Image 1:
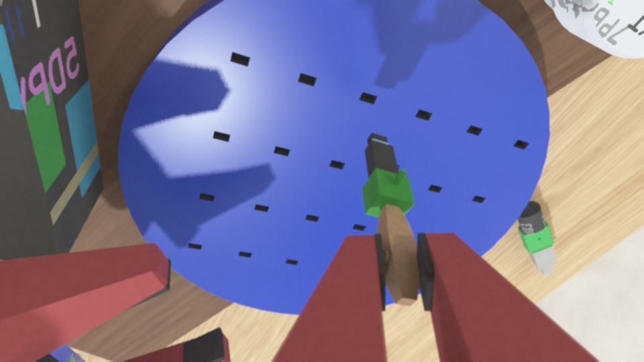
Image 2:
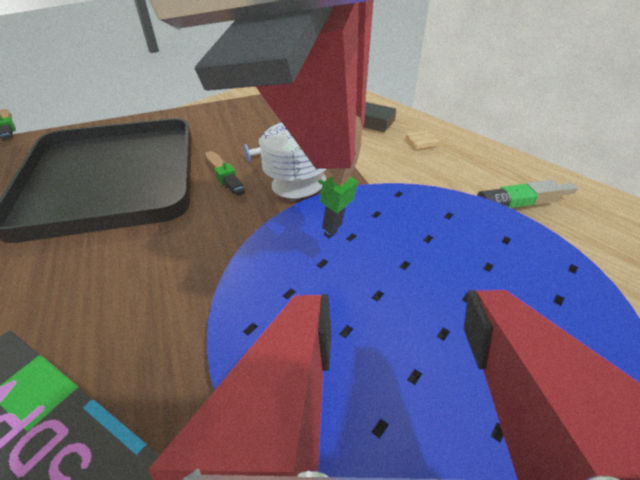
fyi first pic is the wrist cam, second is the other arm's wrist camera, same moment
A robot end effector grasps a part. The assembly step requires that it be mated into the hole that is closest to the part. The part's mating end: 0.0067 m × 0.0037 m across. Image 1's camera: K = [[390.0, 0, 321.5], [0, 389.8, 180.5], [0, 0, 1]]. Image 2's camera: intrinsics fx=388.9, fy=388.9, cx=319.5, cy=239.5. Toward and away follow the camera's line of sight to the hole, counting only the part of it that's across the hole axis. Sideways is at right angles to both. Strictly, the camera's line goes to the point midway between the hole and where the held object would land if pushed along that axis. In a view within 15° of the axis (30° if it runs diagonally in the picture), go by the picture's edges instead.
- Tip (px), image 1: [376, 138]
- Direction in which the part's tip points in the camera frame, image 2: [-0.11, 0.64, 0.76]
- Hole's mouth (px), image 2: [322, 263]
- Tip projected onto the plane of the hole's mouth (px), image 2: [329, 266]
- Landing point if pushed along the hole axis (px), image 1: [365, 108]
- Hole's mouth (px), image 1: [368, 98]
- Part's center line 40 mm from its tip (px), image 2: [342, 172]
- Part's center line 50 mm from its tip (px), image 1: [397, 249]
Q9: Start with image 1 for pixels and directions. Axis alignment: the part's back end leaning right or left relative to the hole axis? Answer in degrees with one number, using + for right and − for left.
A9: -7.0
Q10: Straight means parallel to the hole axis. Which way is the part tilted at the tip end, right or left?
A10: Right
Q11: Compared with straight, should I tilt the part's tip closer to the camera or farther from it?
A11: Farther from the camera.
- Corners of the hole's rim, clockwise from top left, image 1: [362, 91], [377, 96], [373, 104], [358, 100]
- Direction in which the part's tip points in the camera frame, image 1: [-0.02, -0.73, 0.68]
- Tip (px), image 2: [330, 234]
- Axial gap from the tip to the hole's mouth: 24 mm
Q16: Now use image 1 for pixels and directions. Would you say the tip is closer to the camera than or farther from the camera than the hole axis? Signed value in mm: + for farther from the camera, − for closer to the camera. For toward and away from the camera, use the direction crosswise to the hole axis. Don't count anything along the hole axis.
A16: 4
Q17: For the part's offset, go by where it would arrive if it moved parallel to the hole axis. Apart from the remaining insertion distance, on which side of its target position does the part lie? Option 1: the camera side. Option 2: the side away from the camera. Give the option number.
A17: 2
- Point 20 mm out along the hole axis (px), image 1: [378, 122]
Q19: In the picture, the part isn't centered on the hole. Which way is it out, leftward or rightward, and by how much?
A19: Leftward, 3 mm
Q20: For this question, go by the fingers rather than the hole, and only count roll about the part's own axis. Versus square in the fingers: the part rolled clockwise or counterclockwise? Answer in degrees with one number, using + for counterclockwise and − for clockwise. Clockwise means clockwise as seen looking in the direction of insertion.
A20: -27.1
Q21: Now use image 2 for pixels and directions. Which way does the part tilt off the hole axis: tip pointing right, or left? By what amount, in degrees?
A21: Left, 6.6°
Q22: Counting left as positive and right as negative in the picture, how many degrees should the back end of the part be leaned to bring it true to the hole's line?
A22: 6.6°
